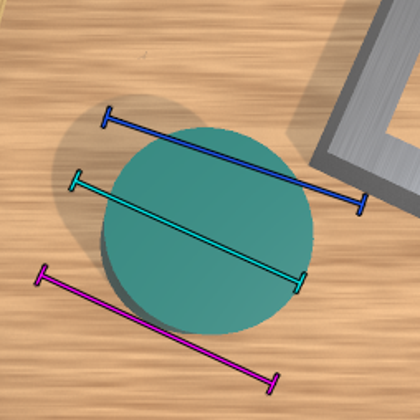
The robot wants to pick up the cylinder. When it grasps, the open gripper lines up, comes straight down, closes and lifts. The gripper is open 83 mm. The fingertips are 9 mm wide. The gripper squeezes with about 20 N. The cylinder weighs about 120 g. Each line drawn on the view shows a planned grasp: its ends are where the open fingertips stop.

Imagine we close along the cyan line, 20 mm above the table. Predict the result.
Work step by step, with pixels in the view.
Open fingertips: (75, 180) and (300, 283)
Way in: clear.
The fingers overlap it by 19 mm from their tips.
Width at the pads: 64 mm
Once gripped, the pads press on it head-on.
Weight: about 120 g
Center of mass: (197, 236), 1 mm horizontally from the middle of where it's gripped
The pads can hold that.
Answer: It's held firmly, and lifts cleanly.
